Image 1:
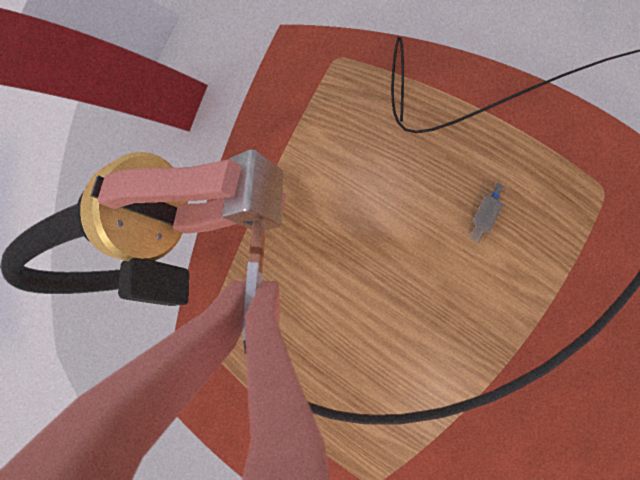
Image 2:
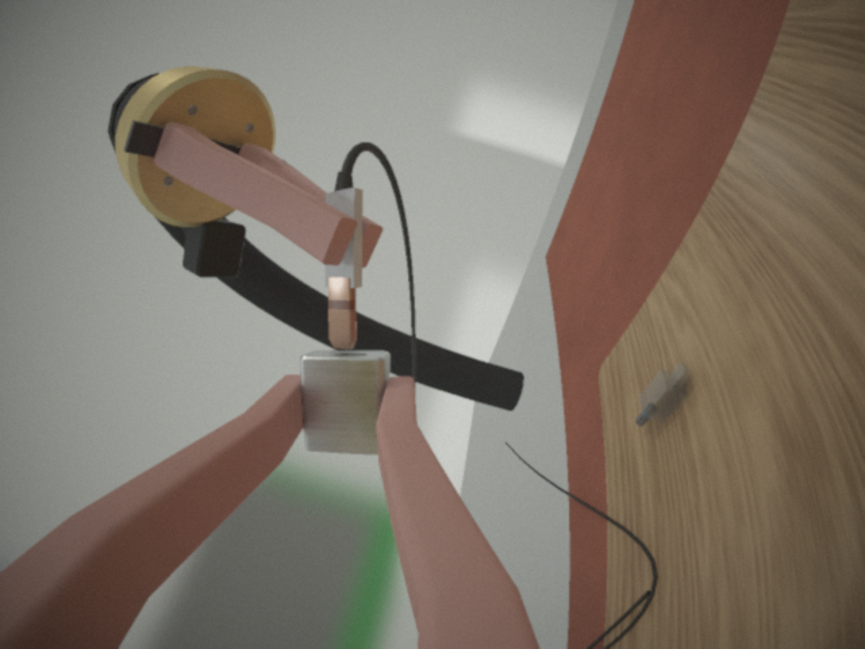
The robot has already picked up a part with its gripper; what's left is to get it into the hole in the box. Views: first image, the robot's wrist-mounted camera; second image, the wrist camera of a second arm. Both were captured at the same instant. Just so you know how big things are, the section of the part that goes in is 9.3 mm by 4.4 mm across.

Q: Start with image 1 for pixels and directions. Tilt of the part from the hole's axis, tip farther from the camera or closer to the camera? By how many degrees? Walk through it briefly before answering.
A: If it were straight, the part would be seen about 70° from end-on
It's seen about 73° from end-on
Its back end leans 73 - 70 = 3° farther from the camera, so its tip points closer to the camera
Answer: Closer, 3°
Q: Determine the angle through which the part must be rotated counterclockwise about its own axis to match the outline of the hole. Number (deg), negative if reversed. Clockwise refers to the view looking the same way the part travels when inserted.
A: 29
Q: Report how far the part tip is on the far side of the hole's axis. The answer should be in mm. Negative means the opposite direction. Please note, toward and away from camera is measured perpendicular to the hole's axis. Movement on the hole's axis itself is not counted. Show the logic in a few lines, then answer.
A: Image 1: tip at (260, 220), hole at (253, 223)
Image 2: tip at (344, 347), hole at (351, 354)
Let g be the gap along the axis, d the offset away from image 1's camera, and s the offset to the right in image 1
s ≈ 2.8 mm
In image 1 it looks -1.5 mm out along the axis: 0.94 g + 0.33 d = -1.5
In image 2 it looks -2.1 mm across the axis (right is positive): 0.59 d + 0.81 s = -2.1
Solving: g = 1.0 mm, d = -7.4 mm
Answer: -7.4
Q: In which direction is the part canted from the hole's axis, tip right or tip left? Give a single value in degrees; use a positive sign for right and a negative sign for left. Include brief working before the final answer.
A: Tip at (260, 220)
30 mm back along its center line: (253, 293)
If it were straight, that would be at (257, 293)
The difference has a component of 3.5 px left
At about 2.53 px/mm, that's 3.5 / 2.53 = 1.4 mm
Its back end leans asin(1.4 / 30) = 3° that way, so its tip points right
Answer: 3
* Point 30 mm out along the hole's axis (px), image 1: (250, 292)
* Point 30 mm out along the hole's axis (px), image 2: (351, 250)
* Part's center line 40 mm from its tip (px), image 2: (343, 217)
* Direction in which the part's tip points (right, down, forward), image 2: [-0.01, 0.99, 0.13]
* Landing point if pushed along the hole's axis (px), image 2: (344, 351)
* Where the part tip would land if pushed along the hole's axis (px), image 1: (260, 218)
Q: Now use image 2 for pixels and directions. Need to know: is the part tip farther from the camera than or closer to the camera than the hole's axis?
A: Farther
